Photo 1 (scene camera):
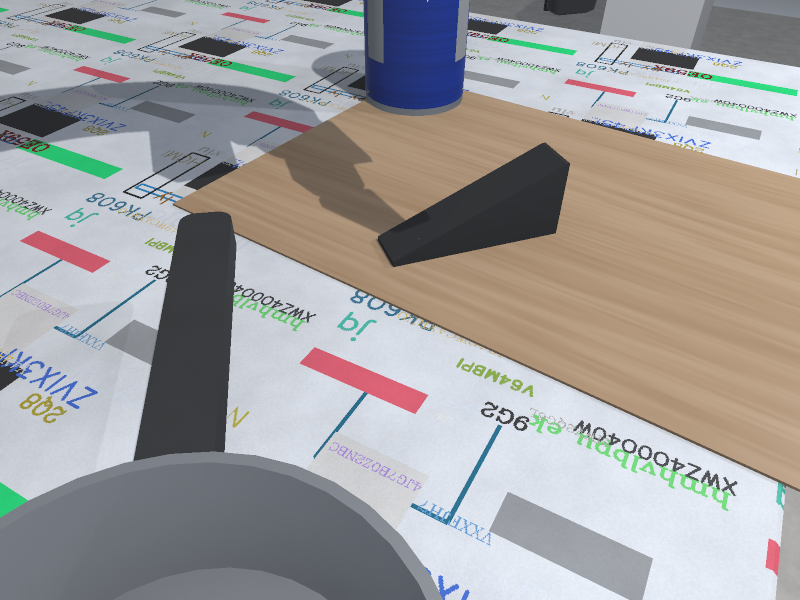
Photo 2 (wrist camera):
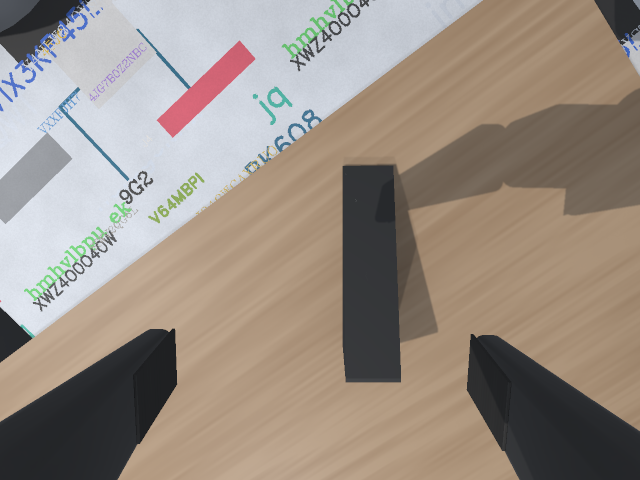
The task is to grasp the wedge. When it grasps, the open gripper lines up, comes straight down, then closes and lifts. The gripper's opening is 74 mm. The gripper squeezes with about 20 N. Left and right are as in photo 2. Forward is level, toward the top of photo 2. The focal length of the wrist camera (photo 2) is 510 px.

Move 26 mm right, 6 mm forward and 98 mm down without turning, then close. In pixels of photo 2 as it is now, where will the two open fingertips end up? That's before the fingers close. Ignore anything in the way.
[298, 254] and [467, 257]

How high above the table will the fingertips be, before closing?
32 mm

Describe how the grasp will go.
The fingers miss it, and close on air.
